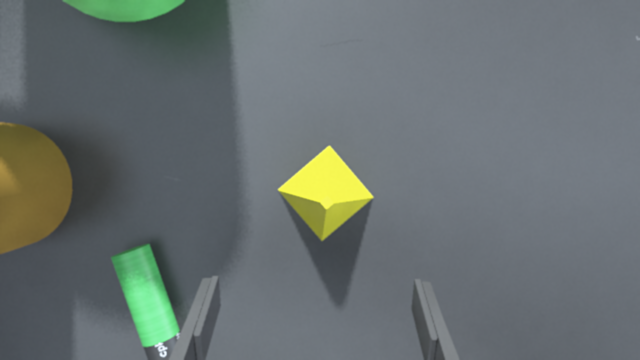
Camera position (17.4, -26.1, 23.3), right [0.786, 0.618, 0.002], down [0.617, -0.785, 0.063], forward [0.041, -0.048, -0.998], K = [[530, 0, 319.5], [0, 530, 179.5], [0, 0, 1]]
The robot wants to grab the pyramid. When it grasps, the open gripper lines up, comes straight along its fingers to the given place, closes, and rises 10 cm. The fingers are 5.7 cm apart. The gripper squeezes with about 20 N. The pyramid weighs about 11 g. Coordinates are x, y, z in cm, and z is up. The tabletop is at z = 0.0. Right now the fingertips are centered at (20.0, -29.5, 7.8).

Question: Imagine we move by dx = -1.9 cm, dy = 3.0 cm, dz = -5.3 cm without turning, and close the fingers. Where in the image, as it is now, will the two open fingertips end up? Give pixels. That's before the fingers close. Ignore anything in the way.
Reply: (253, 166) and (399, 168)

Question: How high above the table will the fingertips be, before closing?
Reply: 2.5 cm

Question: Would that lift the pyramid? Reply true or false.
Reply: false

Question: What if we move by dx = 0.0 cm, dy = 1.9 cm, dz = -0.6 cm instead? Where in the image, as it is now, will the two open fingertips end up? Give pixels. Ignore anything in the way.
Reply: (261, 237) and (447, 240)

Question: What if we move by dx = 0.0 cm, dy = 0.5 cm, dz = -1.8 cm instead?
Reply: (239, 263) and (412, 266)
